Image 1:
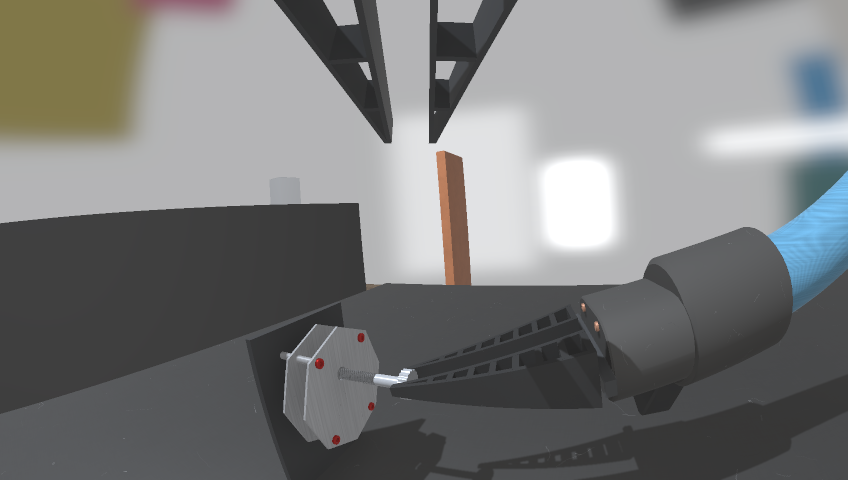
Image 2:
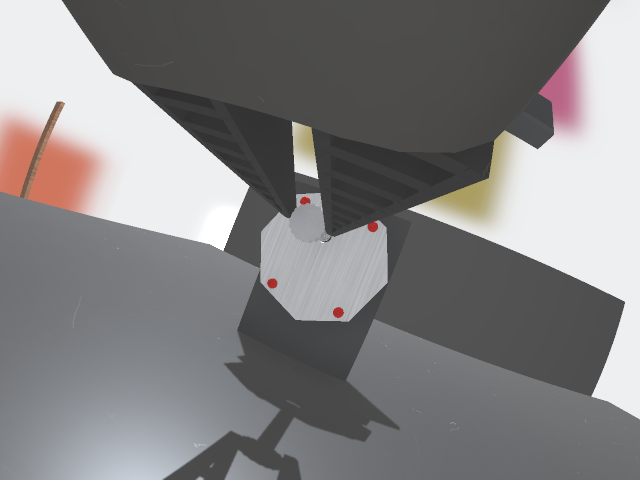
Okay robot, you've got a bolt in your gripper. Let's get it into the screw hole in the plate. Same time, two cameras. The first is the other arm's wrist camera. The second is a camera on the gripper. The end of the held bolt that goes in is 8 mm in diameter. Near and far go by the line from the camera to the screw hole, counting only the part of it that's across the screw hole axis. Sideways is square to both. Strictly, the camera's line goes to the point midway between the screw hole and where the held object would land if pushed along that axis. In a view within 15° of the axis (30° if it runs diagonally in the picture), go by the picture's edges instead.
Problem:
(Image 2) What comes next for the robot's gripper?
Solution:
It's lined up and straight, so guide it straight in.

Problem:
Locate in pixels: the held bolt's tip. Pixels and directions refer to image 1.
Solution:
(342, 373)

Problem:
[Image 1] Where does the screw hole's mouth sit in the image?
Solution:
(341, 373)

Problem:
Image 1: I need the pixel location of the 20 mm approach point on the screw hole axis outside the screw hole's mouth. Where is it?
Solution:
(366, 378)

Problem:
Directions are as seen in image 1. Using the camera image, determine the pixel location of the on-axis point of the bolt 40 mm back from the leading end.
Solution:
(394, 382)

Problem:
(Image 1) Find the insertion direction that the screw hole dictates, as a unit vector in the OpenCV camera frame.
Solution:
[-0.93, 0.04, 0.38]

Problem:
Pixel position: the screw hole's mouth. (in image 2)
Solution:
(324, 235)

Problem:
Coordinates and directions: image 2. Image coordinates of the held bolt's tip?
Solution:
(324, 235)

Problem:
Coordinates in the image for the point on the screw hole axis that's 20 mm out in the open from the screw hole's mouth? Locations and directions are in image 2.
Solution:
(318, 231)

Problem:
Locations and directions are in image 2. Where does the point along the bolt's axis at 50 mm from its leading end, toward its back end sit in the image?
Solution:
(308, 222)

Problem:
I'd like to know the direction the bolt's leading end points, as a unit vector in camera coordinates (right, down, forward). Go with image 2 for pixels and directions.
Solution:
[0.18, 0.11, 0.98]

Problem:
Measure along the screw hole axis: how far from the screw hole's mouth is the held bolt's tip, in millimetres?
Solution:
0.2 mm

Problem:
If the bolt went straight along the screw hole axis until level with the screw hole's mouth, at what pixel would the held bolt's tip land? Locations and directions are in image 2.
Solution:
(324, 235)

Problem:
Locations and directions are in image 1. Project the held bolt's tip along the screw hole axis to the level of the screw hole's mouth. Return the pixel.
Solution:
(341, 373)
